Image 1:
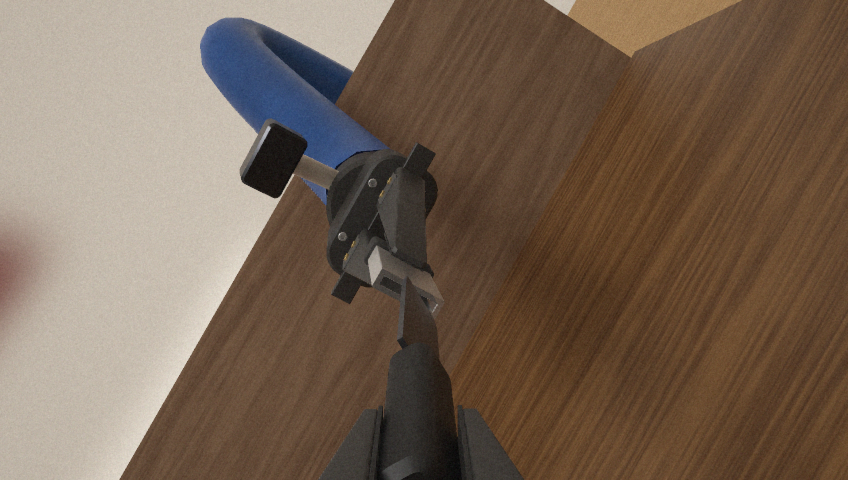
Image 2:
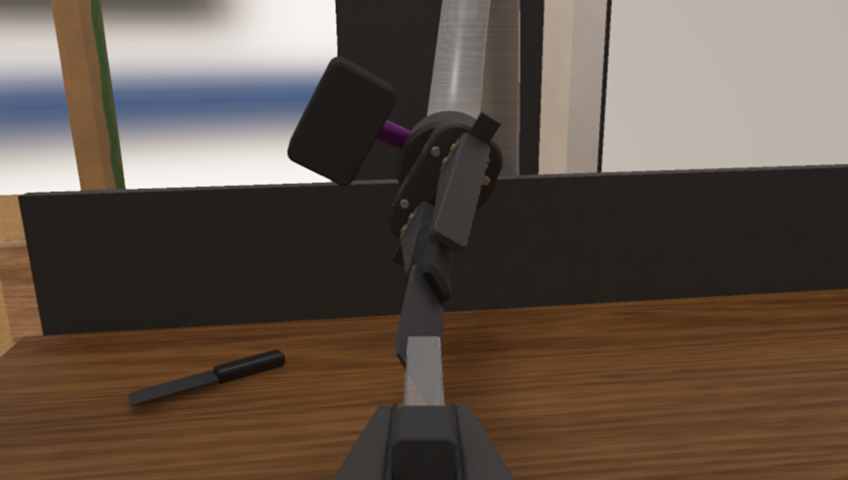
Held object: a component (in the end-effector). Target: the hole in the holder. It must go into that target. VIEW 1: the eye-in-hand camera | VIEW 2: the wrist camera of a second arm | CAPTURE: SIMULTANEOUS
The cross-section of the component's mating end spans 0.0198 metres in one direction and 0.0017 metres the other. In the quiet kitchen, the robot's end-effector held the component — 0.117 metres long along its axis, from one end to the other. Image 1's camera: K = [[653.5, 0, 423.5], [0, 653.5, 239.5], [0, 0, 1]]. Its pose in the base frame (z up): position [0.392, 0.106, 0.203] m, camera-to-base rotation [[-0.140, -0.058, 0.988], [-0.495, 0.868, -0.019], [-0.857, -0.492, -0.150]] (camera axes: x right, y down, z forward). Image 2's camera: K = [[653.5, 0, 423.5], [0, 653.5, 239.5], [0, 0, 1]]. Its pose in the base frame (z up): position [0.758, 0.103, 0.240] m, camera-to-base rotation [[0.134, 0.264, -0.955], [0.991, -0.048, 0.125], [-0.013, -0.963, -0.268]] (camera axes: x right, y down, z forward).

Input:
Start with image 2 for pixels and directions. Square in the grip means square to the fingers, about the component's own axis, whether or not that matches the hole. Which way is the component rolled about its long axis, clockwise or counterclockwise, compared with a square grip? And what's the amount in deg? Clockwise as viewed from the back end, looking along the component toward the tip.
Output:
30° counterclockwise
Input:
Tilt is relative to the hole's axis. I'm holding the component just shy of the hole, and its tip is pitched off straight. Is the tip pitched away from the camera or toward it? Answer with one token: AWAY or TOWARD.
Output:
AWAY
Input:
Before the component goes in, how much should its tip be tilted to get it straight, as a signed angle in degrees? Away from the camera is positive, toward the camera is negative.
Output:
-6°
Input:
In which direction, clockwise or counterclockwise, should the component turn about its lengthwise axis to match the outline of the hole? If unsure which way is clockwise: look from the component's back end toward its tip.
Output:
counterclockwise
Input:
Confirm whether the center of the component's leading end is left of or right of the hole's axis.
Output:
left
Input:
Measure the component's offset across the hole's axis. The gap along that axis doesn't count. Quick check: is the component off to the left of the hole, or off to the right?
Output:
It's off to the left.
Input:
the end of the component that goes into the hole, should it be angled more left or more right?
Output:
right
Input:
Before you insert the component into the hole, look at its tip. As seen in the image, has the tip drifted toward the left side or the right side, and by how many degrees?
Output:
The left side, 3 degrees
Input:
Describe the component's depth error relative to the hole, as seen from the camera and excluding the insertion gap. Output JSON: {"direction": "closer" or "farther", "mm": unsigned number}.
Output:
{"direction": "farther", "mm": 2.1}
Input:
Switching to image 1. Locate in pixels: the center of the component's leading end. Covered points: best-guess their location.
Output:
(419, 297)
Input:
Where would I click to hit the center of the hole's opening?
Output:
(408, 294)
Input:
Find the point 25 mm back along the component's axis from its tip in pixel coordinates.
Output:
(419, 322)
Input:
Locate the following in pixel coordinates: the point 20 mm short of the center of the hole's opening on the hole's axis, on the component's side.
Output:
(415, 311)
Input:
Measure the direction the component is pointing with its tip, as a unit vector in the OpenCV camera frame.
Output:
[-0.01, -0.21, 0.98]
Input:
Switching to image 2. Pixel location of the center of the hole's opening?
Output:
(424, 387)
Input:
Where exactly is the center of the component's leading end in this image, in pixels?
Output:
(414, 381)
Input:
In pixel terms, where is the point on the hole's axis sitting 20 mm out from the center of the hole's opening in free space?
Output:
(424, 355)
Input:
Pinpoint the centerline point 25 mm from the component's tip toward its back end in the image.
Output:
(421, 337)
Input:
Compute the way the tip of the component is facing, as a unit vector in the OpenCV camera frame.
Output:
[-0.06, 0.30, -0.95]
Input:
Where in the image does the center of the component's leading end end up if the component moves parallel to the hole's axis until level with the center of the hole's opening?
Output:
(414, 395)
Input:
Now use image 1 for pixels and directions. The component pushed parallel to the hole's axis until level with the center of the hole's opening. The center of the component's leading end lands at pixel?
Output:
(417, 291)
